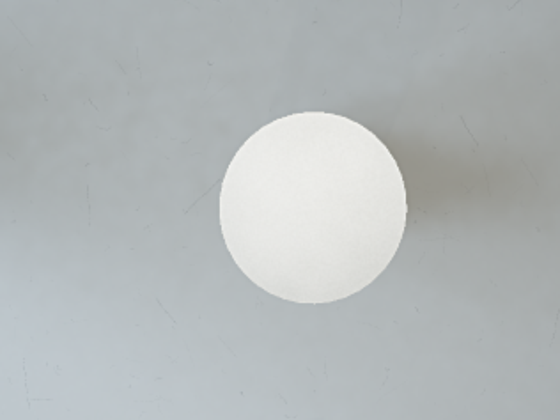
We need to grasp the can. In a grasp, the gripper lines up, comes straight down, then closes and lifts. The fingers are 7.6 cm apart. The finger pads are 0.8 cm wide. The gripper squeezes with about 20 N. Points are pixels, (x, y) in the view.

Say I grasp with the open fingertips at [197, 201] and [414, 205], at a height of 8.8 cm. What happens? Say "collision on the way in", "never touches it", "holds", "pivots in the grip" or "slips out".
holds
